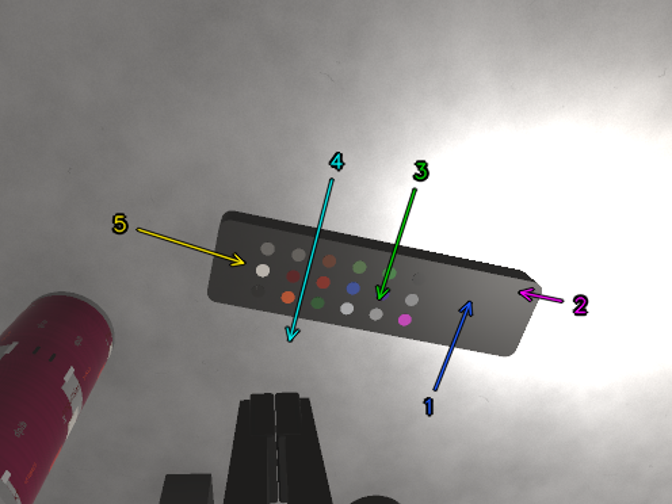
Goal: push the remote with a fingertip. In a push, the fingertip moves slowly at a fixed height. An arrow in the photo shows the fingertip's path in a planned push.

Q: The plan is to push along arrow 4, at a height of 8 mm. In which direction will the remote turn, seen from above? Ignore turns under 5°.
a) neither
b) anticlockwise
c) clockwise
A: b
